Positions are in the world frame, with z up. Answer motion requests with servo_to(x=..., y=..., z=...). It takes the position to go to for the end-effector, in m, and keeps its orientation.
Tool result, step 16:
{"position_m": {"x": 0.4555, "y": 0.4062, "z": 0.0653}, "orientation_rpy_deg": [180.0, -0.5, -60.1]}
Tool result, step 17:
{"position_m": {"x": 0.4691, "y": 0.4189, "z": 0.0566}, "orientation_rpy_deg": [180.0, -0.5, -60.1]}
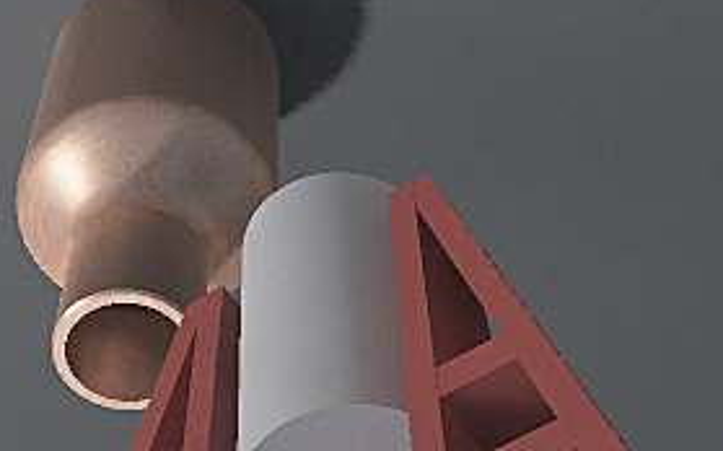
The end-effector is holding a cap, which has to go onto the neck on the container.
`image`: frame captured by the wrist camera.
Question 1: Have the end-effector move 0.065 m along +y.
servo_to(x=0.4691, y=0.4839, z=0.0566)
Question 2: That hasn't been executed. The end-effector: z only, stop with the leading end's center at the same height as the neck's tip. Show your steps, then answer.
Now at {"x": 0.4691, "y": 0.4189, "z": 0.0566}
Move by {"x": 0.0000, "y": 0.0000, "z": -0.0015}
x: 0.4691 + 0.0000 = 0.4691
y: 0.4189 + 0.0000 = 0.4189
z: 0.0566 - 0.0015 = 0.0551
=> servo_to(x=0.4691, y=0.4189, z=0.0551)
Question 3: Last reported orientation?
[180.0, -0.5, -60.1]
